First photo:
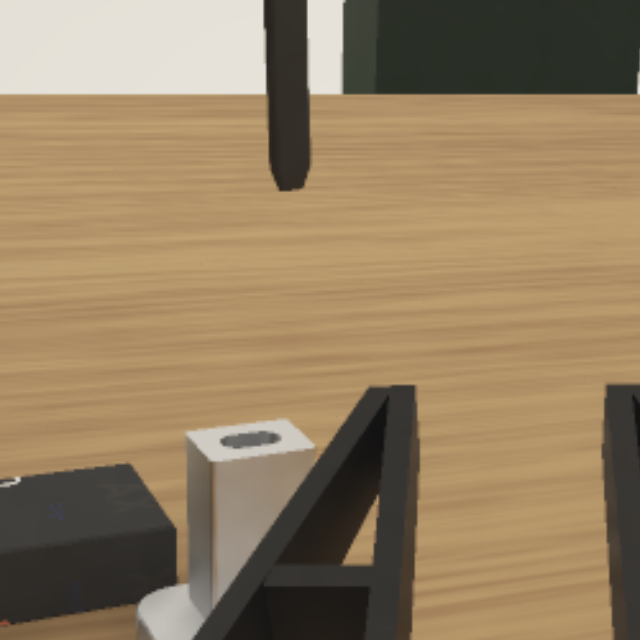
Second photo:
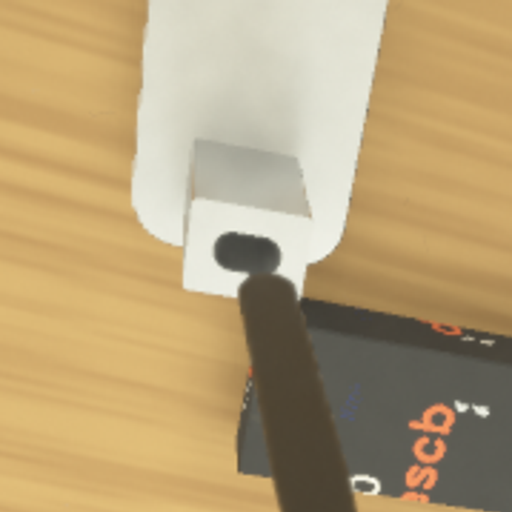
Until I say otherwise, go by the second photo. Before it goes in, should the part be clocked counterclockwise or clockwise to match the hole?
clockwise
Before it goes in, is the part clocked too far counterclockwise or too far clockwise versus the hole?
counterclockwise
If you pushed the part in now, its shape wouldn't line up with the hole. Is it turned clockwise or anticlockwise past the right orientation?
It's turned anticlockwise past it.
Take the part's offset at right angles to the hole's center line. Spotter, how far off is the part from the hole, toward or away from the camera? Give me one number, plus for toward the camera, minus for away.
+15 mm
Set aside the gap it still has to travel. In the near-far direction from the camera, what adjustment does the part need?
Move it farther from the camera.
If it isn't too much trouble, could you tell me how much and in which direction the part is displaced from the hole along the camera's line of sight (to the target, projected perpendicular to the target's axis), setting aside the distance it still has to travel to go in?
15 mm toward the camera
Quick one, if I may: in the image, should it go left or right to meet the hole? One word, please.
left
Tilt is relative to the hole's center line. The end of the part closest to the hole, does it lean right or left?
It leans left.
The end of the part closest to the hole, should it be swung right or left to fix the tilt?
It should be swung right.
